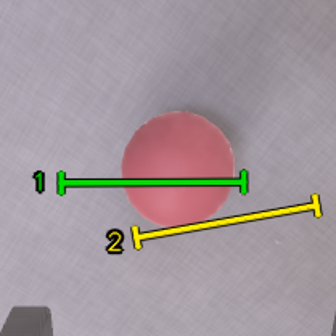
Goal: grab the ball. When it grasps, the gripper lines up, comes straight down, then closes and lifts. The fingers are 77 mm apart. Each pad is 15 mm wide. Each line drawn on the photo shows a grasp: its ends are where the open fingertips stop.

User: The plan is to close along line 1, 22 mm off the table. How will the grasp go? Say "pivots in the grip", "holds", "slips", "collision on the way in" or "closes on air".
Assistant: holds
